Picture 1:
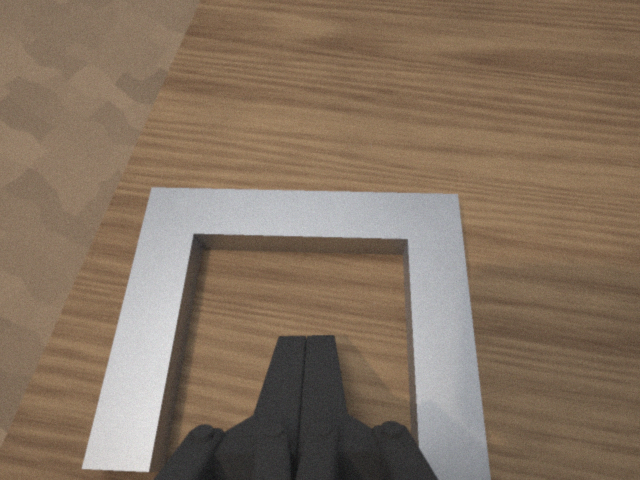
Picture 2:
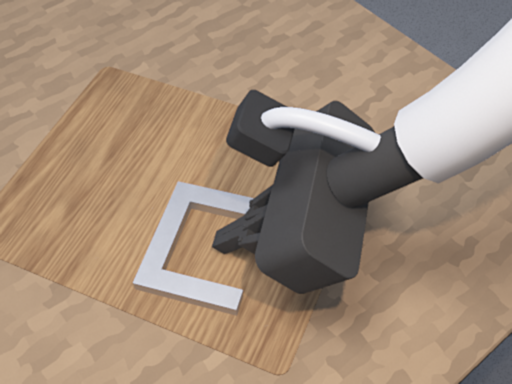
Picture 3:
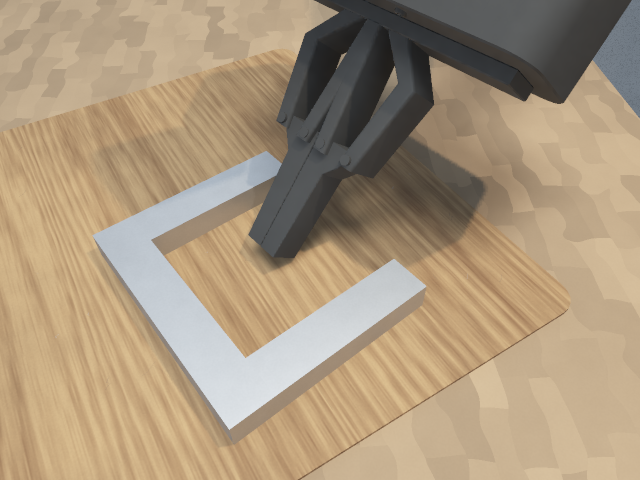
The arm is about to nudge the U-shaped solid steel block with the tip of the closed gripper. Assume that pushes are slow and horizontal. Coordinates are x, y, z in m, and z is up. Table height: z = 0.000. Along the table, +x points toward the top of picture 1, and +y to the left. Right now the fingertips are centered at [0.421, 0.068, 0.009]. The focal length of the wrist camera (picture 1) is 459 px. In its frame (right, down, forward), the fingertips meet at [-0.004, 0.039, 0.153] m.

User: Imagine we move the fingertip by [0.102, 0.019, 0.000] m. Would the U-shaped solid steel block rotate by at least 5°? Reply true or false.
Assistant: false

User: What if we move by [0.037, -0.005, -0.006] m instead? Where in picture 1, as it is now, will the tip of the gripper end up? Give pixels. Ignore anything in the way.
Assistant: [323, 263]
